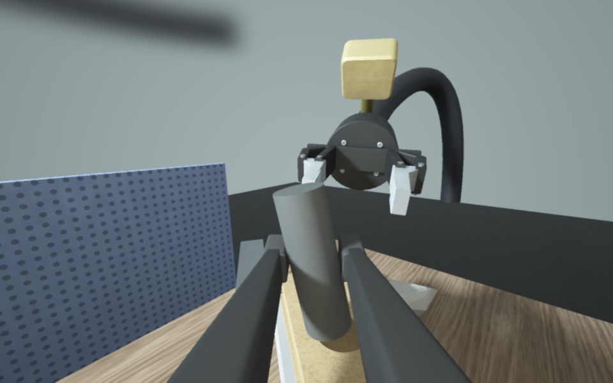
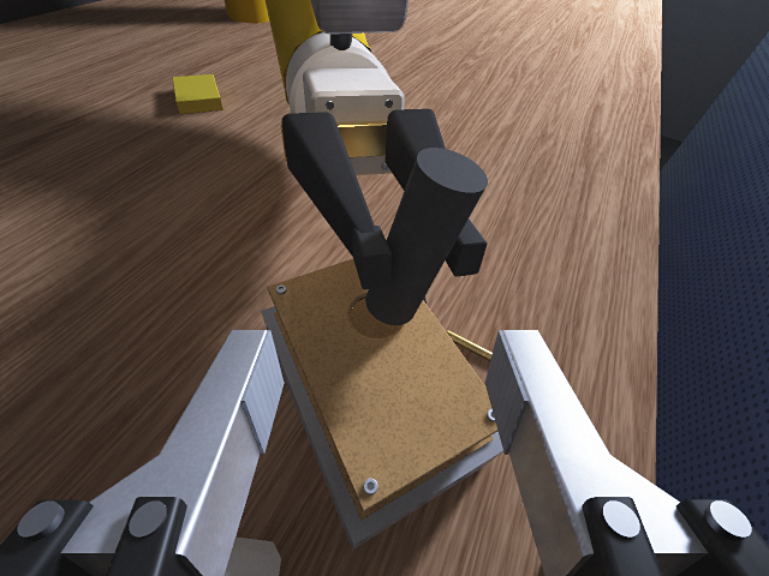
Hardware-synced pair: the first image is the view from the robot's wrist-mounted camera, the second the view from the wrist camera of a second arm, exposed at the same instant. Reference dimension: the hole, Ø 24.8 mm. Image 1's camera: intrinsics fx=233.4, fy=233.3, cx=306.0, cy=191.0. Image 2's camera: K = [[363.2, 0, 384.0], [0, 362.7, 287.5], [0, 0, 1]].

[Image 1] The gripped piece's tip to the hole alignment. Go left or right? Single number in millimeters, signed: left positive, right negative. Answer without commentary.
-6.7
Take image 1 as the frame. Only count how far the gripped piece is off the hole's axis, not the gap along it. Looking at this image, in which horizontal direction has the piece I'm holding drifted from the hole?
To the left.
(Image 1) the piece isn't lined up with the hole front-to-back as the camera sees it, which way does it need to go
back, away from the camera
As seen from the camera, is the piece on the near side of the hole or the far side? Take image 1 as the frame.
near
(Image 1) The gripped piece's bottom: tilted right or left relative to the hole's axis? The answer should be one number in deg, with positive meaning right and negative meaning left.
11
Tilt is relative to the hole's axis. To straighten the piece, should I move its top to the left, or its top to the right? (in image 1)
Top to the right
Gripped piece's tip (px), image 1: (328, 322)
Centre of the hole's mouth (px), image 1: (341, 329)
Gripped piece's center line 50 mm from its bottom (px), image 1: (308, 232)
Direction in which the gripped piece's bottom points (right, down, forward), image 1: [0.21, 0.96, 0.19]
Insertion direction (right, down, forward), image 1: [0.03, 0.98, 0.20]
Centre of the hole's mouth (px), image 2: (376, 314)
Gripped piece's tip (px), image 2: (390, 303)
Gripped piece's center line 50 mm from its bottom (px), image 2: (428, 221)
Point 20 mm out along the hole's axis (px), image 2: (379, 288)
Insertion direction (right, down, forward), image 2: [-0.08, 0.62, 0.78]
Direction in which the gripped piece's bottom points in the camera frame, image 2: [-0.26, 0.63, 0.73]
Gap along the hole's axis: 5.7 mm
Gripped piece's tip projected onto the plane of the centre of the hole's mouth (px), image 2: (389, 310)
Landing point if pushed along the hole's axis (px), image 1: (328, 331)
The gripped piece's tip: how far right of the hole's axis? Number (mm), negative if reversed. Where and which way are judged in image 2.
6.0
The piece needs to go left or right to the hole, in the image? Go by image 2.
Left
